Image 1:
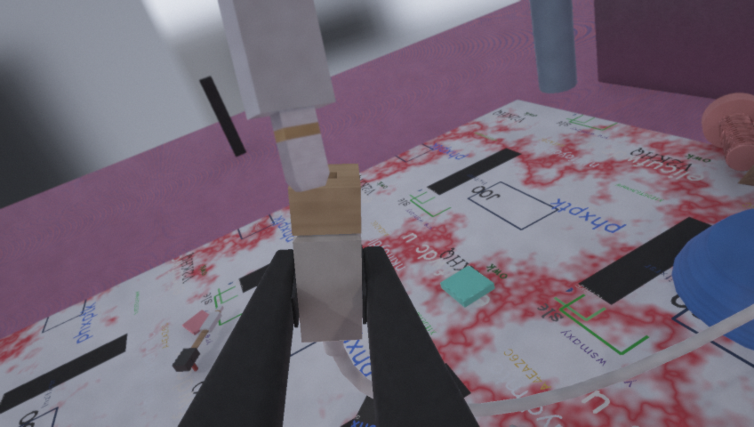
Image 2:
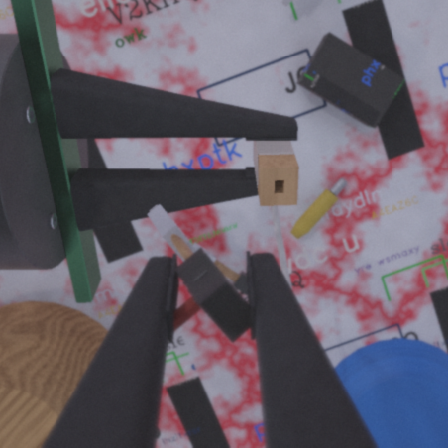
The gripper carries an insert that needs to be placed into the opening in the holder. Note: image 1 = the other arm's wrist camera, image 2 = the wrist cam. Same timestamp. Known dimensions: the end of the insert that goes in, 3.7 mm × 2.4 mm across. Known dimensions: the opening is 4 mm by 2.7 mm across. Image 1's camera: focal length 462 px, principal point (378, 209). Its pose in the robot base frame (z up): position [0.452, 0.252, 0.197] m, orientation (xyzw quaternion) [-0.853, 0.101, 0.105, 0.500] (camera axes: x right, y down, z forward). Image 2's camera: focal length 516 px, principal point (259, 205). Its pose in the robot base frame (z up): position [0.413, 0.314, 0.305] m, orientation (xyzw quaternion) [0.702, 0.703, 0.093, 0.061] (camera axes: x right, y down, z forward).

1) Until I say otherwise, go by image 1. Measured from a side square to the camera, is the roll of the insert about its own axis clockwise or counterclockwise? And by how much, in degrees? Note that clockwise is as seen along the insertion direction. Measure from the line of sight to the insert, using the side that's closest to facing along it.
counterclockwise, 25°
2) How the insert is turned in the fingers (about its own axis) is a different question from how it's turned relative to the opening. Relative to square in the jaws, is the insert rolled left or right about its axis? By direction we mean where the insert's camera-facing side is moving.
right
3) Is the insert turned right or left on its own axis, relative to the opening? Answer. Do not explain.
right
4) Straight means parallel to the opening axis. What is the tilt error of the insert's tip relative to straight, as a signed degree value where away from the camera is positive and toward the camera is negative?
-20°
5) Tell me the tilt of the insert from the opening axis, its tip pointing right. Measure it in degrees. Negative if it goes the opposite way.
+10
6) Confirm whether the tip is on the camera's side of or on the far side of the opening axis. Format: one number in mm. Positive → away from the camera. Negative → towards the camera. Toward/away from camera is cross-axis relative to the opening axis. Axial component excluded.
-32
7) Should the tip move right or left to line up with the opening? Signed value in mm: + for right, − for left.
+2
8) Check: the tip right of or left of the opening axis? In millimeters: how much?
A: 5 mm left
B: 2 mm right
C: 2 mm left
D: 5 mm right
C
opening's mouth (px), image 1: (325, 175)
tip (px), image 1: (310, 188)
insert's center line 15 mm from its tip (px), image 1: (274, 33)
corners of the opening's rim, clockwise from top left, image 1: (314, 172), (336, 172), (336, 178), (313, 178)
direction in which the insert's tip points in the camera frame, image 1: [0.21, 0.97, 0.15]
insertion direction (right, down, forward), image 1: [-0.01, 0.89, 0.45]
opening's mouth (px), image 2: (279, 187)
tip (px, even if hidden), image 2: (156, 211)
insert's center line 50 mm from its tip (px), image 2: (220, 299)
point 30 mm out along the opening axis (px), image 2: (293, 248)
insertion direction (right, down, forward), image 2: [-0.07, -0.49, 0.87]
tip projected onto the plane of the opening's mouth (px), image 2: (161, 189)
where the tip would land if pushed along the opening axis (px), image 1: (316, 287)
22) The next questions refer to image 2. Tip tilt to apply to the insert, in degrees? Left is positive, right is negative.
-19°
